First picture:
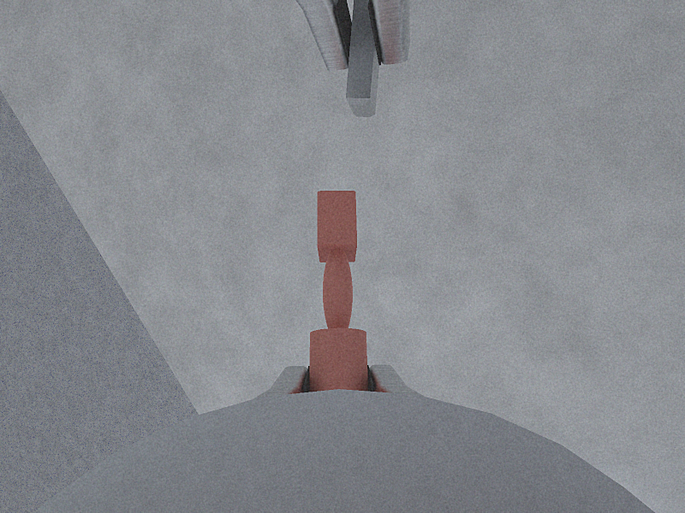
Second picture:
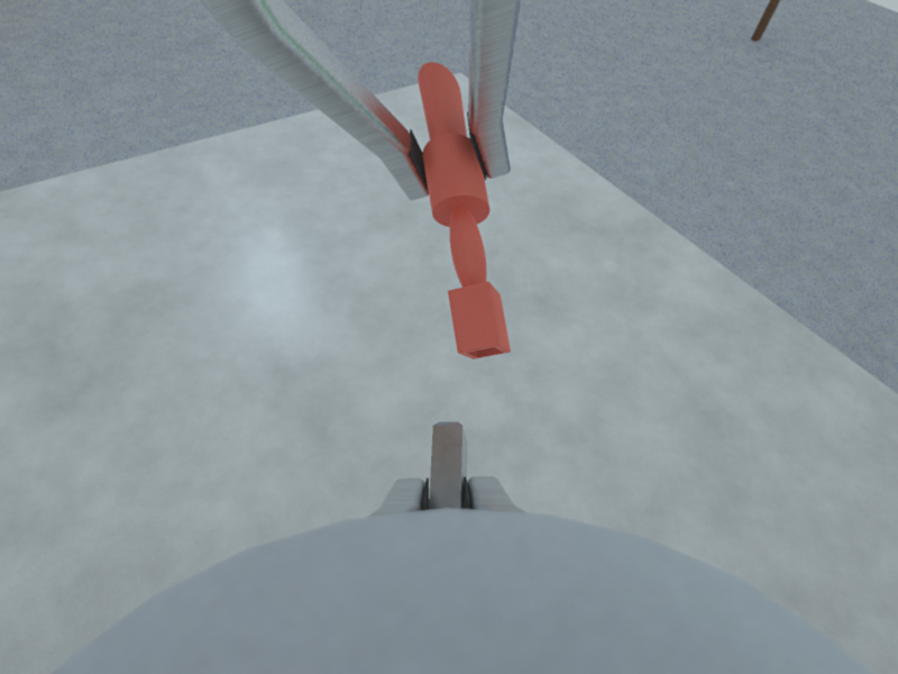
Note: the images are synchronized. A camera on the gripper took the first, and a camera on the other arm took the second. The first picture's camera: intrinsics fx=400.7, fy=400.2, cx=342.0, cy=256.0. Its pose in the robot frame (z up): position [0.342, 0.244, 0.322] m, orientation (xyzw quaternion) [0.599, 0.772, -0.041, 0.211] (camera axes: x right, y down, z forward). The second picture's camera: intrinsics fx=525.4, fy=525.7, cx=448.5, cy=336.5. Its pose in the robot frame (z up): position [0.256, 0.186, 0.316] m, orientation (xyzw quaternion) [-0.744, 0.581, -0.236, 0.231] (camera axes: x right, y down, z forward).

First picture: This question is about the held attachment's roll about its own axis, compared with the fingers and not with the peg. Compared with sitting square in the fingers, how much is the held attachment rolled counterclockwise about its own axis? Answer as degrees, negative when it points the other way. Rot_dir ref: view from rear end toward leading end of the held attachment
0.0

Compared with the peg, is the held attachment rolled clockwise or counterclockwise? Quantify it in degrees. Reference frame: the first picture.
10.4° clockwise

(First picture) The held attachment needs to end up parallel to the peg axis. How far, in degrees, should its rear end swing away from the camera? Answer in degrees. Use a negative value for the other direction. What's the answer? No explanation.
20.2

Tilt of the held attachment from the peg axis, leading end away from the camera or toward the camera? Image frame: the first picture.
away

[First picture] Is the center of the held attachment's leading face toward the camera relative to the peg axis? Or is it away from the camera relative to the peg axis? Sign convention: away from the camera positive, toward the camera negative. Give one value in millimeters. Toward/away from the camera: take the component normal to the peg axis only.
16.1

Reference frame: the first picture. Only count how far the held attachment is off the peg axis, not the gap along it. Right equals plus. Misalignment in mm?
-6.2 mm

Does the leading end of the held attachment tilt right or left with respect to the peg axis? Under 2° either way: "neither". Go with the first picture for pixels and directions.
left

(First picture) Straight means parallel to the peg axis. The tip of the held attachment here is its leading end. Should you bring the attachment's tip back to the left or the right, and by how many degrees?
The right, 5.3°
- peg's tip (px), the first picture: (360, 111)
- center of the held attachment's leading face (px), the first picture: (336, 203)
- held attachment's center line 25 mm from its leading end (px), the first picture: (337, 263)
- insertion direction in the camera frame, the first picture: [0.08, -1.00, -0.04]
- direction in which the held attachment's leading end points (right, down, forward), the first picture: [-0.01, -0.95, 0.30]
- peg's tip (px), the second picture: (451, 429)
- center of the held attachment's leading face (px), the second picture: (485, 352)
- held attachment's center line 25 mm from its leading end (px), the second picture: (473, 283)
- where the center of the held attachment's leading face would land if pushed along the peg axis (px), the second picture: (485, 444)
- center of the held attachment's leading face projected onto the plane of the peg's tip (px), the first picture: (343, 122)
